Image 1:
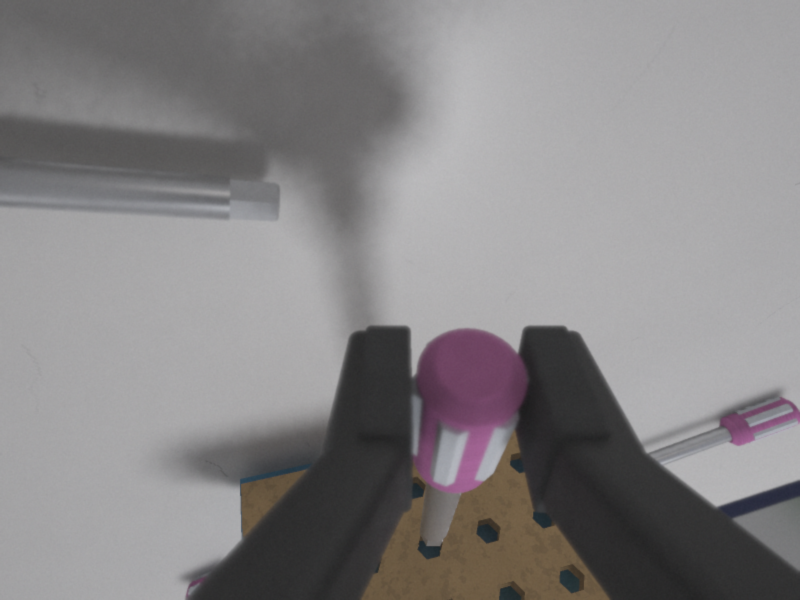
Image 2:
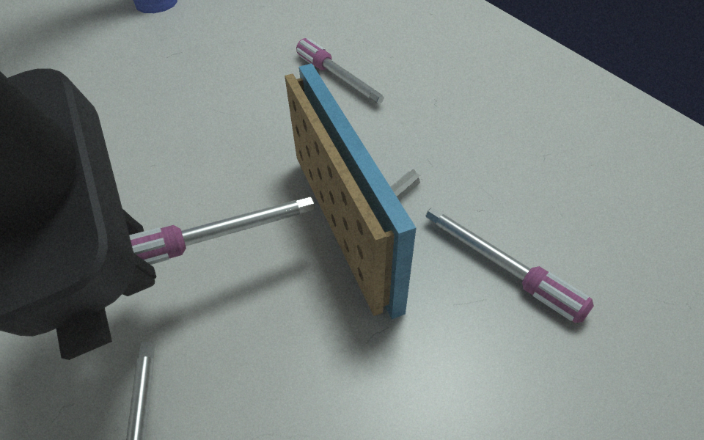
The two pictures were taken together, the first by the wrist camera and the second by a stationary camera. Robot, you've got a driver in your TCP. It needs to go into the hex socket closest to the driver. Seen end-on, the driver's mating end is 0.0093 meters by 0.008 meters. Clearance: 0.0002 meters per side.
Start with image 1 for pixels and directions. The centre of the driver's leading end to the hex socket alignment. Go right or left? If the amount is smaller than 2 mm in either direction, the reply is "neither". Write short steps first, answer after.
Leading end at [432, 533], hex socket at [430, 545]
Gap along the axis ≈ 12.9 mm
Pushed straight in, it lands at [430, 546]
Its miss has a component of 0.1 px right
Scale that way ≈ 2.77 px/mm
Offset = 0.1 / 2.77 = 0.0 mm
=> neither
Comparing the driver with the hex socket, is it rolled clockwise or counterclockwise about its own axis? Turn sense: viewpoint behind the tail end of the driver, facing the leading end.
clockwise
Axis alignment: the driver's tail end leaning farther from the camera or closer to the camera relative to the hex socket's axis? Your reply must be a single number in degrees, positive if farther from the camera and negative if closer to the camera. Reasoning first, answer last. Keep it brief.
If it were straight, the driver would be seen about 19° from end-on
It's seen about 12° from end-on
Its tail end leans 19 - 12 = 7° closer to the camera, so its leading end points farther from the camera
=> -7
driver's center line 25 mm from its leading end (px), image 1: [437, 515]
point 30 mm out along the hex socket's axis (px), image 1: [436, 514]
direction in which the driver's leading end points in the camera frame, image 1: [0.00, 0.60, 0.80]
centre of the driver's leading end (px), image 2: [312, 203]
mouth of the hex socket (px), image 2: [331, 197]
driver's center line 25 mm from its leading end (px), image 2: [273, 213]
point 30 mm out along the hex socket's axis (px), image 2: [285, 211]
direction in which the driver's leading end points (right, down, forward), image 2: [0.90, -0.27, 0.35]
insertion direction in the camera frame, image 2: [0.93, -0.30, 0.22]
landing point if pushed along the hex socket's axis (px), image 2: [331, 197]
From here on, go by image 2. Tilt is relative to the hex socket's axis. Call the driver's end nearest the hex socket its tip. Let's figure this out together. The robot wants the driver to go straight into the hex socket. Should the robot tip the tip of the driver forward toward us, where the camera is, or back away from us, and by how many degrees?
Forward toward us, 7 degrees.
